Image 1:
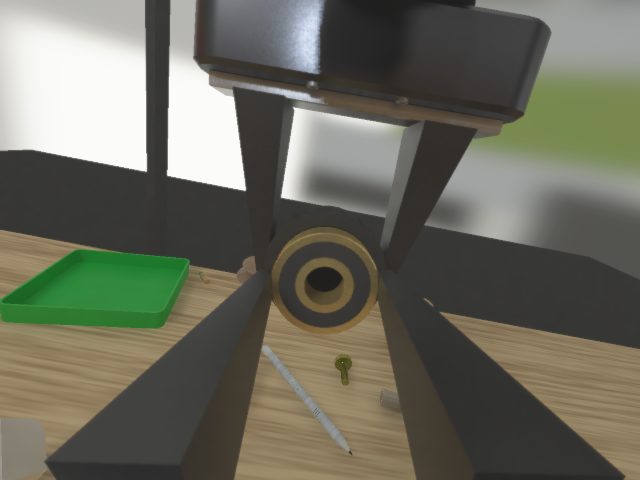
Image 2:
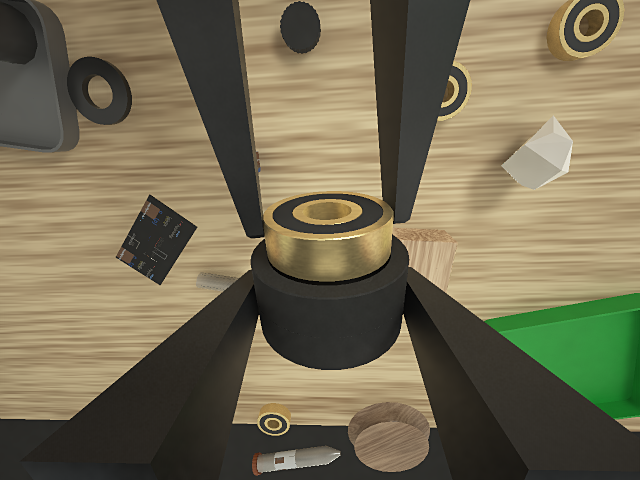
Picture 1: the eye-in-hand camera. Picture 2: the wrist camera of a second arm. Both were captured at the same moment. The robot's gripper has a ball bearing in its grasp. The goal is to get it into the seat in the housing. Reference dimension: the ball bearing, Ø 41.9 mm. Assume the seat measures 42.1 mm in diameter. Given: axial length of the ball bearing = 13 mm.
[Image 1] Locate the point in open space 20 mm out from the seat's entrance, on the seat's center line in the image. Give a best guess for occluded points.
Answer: (324, 291)
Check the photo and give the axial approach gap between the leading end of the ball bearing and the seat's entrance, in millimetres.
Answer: 1 mm
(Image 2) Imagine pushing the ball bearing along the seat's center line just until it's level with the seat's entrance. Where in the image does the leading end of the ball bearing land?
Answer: (328, 249)
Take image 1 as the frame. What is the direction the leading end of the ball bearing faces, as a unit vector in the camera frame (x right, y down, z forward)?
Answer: [0.03, -0.23, 0.97]
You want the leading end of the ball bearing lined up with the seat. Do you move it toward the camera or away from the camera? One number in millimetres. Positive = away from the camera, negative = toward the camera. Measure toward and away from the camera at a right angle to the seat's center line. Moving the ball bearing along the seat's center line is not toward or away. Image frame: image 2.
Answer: 0
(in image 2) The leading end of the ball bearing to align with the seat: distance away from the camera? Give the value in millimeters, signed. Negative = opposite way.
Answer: 0
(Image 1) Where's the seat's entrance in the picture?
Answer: (324, 273)
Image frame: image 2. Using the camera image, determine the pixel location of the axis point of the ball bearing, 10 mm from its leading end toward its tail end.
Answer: (327, 219)
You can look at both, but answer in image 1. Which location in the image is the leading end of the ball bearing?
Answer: (324, 274)
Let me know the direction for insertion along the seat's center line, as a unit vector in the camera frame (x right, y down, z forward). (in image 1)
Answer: [0.03, -0.23, 0.97]
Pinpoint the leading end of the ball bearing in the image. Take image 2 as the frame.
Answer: (328, 246)
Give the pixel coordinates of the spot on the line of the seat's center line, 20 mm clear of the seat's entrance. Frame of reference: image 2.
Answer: (327, 194)
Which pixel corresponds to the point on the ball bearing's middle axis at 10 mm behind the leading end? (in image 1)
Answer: (324, 283)
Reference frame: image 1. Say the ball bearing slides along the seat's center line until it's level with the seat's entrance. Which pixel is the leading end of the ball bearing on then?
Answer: (324, 273)
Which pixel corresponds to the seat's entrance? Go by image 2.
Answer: (328, 249)
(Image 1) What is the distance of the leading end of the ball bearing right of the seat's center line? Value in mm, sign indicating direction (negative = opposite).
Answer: 0
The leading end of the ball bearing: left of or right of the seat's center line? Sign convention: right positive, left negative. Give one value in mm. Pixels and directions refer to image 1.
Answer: 0
